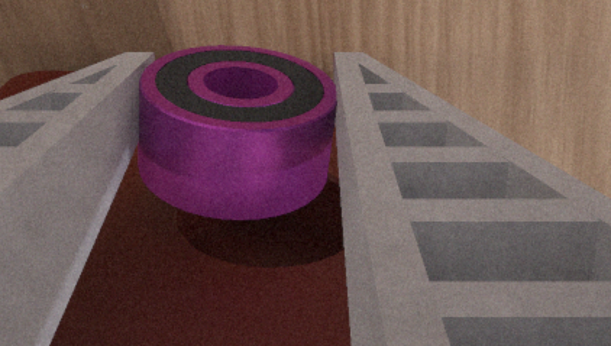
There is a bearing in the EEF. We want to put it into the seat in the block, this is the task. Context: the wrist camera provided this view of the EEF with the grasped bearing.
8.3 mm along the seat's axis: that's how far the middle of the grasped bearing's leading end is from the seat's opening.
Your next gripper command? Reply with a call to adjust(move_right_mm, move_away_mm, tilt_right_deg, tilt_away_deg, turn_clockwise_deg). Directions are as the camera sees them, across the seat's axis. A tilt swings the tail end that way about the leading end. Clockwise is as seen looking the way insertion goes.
adjust(5.9, 0.1, -4, 3, 0)
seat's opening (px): (270, 207)
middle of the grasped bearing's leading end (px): (234, 163)
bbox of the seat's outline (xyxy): [176, 163, 362, 264]
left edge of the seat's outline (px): (176, 207)
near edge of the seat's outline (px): (272, 264)
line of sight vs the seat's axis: 58°
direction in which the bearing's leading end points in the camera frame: [-0.11, 0.90, 0.42]
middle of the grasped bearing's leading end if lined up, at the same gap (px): (271, 163)
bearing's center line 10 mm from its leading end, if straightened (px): (234, 106)
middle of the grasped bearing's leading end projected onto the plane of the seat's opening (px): (234, 208)
